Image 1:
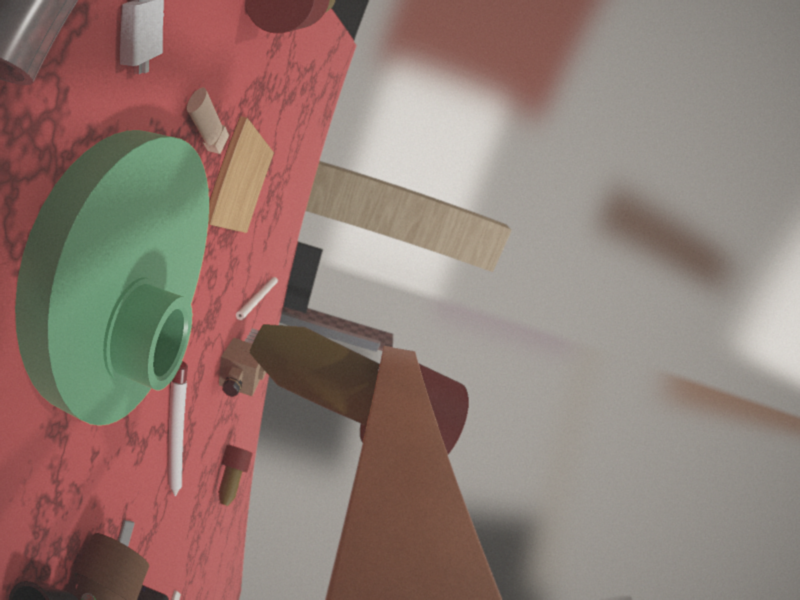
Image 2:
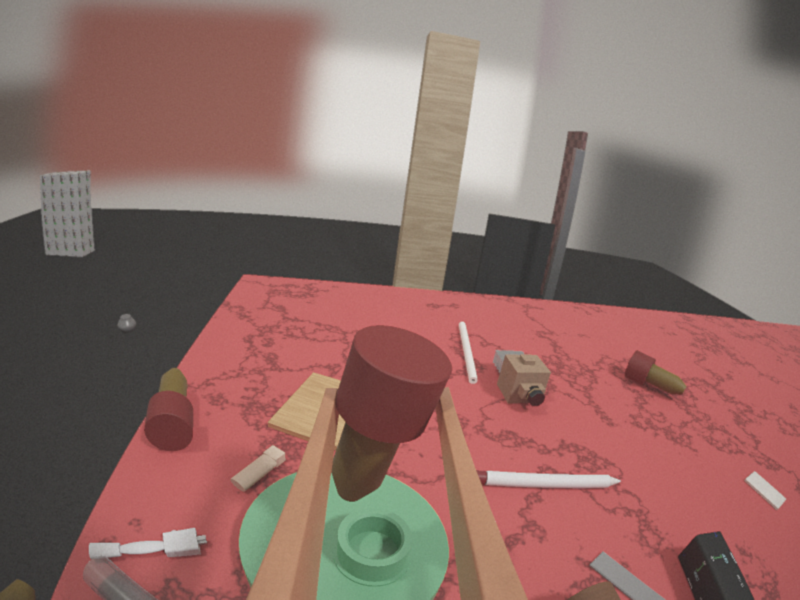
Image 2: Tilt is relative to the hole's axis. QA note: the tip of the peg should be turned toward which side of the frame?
Right

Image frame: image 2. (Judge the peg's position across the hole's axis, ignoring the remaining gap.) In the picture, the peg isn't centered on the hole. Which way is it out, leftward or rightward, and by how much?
Leftward, 13.2 mm
